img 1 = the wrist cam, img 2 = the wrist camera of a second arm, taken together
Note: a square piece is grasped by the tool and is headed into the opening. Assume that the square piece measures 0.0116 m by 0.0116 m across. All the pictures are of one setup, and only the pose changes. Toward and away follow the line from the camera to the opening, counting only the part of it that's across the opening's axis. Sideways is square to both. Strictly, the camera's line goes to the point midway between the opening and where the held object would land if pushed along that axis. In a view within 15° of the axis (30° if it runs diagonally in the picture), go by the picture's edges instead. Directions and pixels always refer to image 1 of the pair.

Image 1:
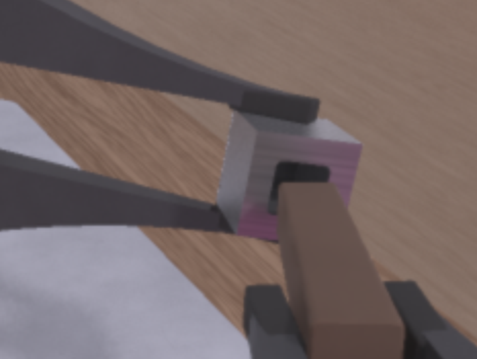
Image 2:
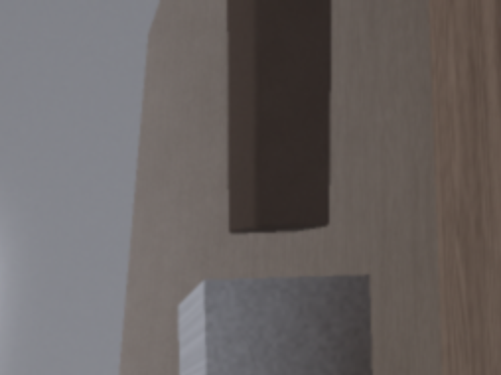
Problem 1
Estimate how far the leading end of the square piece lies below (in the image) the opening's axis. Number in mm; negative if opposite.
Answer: +1.9

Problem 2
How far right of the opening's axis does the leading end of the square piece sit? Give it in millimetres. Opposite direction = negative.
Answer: -0.3

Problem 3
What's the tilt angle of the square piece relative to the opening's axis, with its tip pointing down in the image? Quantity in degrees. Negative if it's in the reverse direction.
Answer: +2
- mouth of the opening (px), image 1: (298, 190)

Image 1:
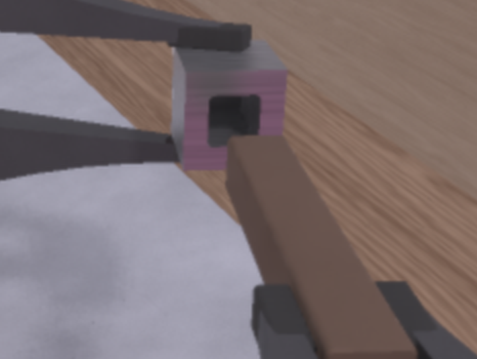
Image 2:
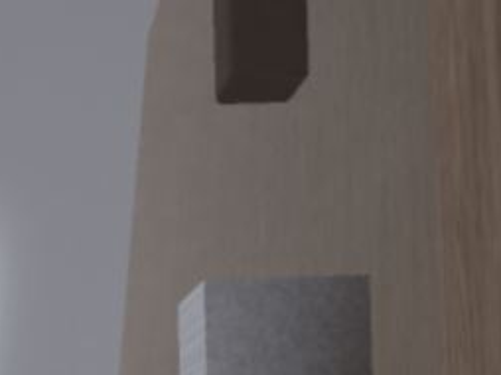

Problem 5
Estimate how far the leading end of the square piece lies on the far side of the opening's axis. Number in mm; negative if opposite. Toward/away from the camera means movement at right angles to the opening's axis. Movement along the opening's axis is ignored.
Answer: 0.0

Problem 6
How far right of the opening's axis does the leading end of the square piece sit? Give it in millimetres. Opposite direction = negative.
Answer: 0.0

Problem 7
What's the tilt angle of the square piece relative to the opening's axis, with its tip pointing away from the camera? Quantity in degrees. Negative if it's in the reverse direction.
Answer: 0
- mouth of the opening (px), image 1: (233, 121)

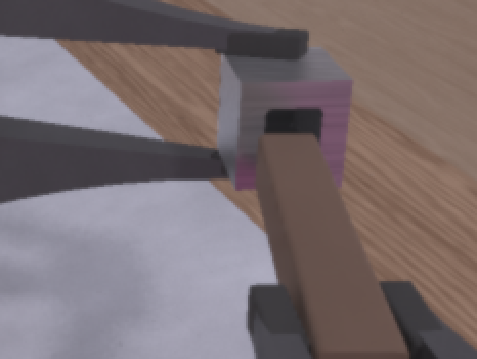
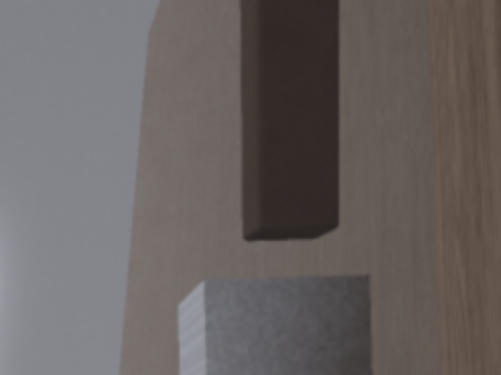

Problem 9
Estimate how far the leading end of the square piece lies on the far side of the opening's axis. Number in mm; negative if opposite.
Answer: +0.9

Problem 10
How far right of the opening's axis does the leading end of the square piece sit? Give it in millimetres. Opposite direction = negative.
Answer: -3.9
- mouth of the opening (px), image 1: (292, 136)

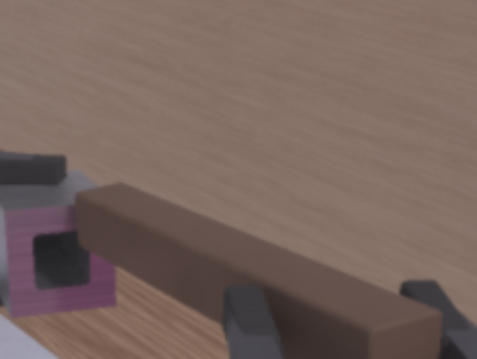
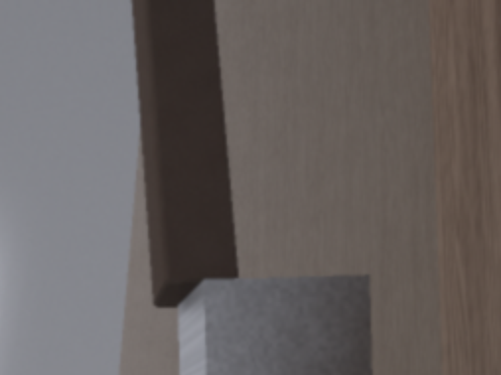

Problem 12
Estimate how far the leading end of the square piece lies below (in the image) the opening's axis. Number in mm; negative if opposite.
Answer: -9.5

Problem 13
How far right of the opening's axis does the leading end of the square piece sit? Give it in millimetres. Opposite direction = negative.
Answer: +8.0

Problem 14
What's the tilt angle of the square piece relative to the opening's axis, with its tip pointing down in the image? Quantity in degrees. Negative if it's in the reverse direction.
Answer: +1
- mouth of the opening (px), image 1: (61, 260)
